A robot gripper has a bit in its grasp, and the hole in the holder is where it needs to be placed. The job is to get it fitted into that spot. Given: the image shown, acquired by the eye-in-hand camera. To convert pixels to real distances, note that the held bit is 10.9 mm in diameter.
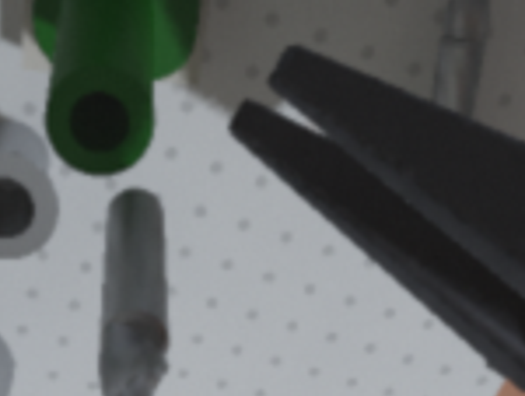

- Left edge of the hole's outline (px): (69, 121)
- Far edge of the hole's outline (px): (98, 153)
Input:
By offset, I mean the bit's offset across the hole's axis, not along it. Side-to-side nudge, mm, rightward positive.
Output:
-7 mm
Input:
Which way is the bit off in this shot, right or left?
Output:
It's off to the right.
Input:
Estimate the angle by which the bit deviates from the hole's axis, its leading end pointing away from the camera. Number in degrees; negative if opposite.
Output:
4.1
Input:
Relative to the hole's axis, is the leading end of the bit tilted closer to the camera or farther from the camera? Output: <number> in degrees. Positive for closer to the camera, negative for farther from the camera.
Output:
-4.1
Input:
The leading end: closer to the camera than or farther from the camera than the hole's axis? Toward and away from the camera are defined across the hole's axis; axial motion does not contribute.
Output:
Farther
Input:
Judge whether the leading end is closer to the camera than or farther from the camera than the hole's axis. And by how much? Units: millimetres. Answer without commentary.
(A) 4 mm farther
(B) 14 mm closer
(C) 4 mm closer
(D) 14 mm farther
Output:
D
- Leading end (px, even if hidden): (135, 214)
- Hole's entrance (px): (99, 122)
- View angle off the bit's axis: 22.7 deg
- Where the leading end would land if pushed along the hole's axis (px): (135, 197)
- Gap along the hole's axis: 7 mm
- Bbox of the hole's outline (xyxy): [69, 91, 130, 153]
